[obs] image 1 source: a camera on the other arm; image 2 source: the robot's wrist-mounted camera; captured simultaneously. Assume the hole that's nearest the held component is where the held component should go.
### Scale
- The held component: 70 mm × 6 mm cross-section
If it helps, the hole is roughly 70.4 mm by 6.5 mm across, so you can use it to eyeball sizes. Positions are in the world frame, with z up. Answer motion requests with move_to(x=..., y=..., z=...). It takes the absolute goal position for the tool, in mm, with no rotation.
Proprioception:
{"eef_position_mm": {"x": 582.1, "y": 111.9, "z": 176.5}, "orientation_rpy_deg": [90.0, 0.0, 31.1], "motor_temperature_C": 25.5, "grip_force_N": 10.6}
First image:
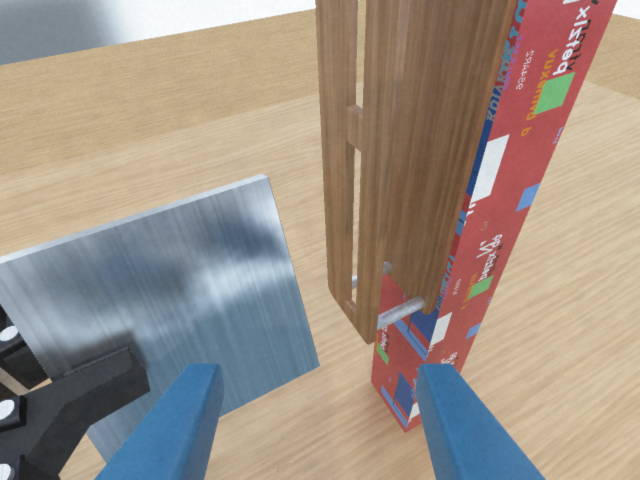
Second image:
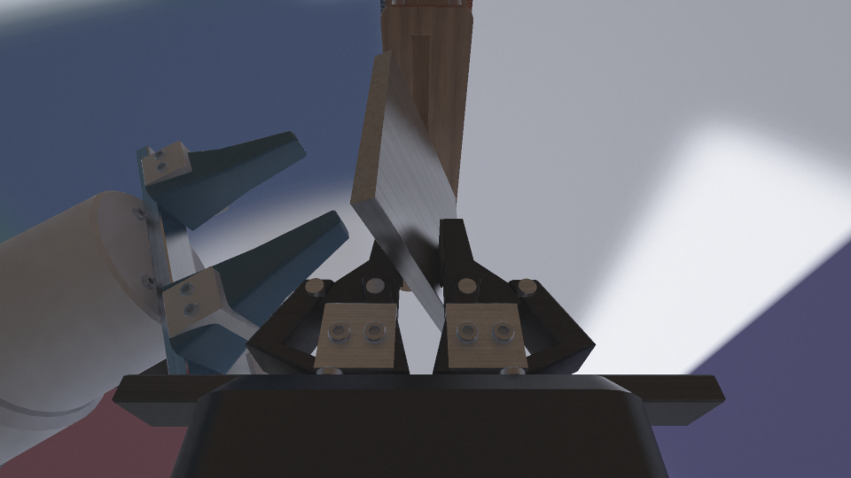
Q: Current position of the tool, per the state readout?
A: {"x": 582.1, "y": 111.9, "z": 176.5}
